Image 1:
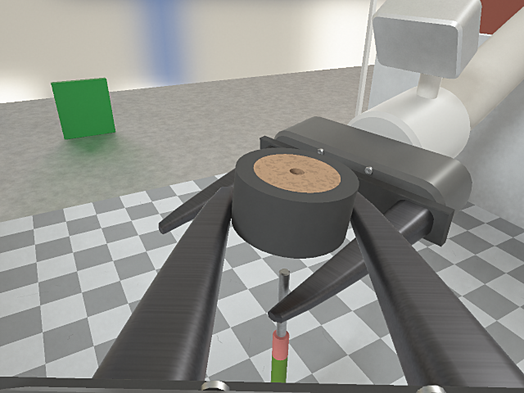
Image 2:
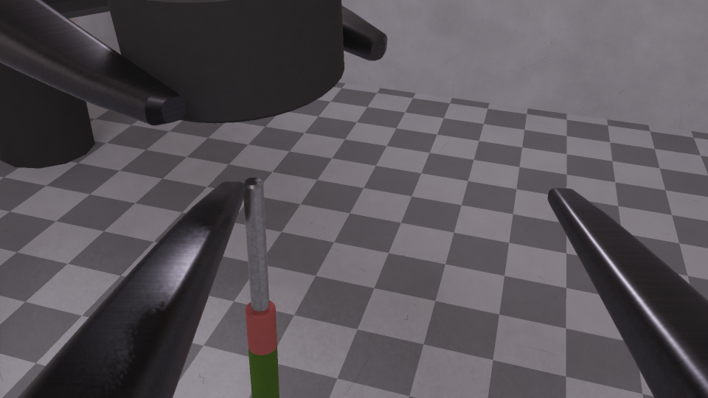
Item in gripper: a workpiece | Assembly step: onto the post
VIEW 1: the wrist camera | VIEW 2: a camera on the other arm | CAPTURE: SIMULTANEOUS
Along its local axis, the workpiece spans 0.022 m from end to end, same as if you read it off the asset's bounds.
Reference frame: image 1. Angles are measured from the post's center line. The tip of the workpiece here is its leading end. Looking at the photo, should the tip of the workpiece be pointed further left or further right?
It should be pointed further right.
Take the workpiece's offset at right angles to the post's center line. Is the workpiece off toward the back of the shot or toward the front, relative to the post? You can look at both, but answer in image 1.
Toward the front
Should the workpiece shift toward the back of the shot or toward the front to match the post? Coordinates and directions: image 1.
Toward the back
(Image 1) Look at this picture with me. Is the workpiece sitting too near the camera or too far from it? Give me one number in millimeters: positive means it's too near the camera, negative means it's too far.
+2.2 mm
